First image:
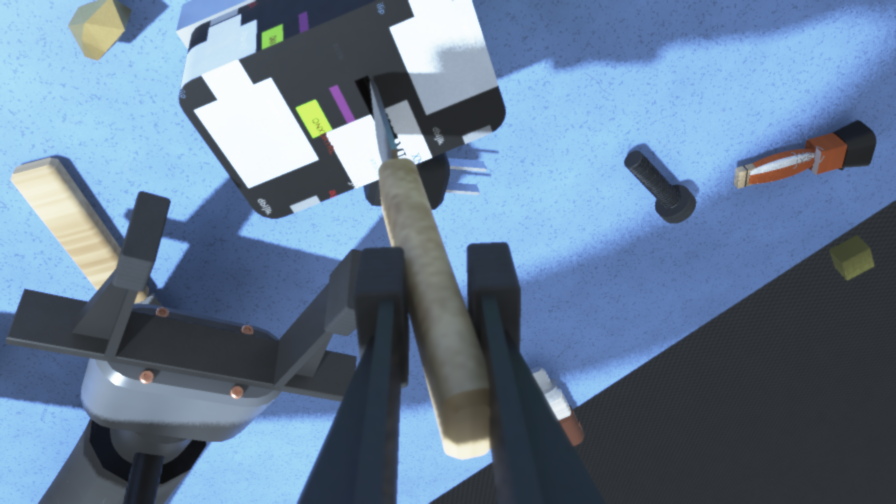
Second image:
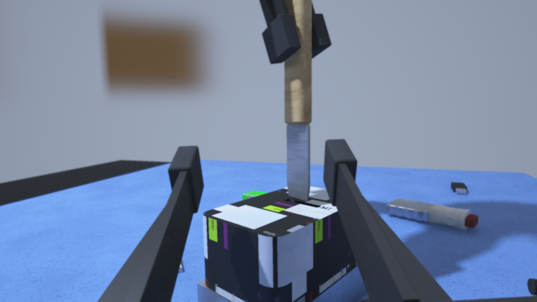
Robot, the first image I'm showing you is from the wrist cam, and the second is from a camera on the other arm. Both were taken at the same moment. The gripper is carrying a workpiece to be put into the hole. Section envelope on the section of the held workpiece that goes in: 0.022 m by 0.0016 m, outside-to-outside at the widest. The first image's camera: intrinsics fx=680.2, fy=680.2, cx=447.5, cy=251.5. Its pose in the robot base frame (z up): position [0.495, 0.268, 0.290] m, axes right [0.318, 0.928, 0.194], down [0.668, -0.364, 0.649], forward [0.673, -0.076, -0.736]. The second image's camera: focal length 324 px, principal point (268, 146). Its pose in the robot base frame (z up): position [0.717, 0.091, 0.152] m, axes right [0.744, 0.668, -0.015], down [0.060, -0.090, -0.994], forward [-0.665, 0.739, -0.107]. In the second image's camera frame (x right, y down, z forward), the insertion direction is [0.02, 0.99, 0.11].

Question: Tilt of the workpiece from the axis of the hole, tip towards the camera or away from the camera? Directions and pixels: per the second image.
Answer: towards

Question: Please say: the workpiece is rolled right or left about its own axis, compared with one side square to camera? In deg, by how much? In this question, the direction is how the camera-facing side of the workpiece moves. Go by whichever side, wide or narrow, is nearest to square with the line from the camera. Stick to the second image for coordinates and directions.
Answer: 35° right

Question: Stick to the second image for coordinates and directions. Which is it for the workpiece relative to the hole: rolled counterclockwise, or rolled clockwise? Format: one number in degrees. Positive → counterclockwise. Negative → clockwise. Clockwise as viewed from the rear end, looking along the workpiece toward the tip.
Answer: -18

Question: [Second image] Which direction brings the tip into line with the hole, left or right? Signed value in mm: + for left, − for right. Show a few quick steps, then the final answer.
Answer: Tip at (298, 198), hole at (301, 203)
Gap along the axis ≈ 2.5 mm
Pushed straight in, it lands at (298, 202)
Its miss has a component of 3.8 px left
Scale that way ≈ 1.65 px/mm
Offset = 3.8 / 1.65 = 2.3 mm
Answer: -2.3
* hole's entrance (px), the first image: (376, 110)
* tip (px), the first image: (374, 107)
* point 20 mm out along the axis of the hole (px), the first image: (384, 144)
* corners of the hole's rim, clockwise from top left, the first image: (354, 80), (367, 75), (397, 138), (385, 143)
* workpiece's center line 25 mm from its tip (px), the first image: (386, 148)
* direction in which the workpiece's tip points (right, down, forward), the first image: [-0.22, -0.62, 0.75]
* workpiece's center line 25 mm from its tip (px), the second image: (297, 157)
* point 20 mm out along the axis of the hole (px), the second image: (301, 170)
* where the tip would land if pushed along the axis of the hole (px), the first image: (373, 104)
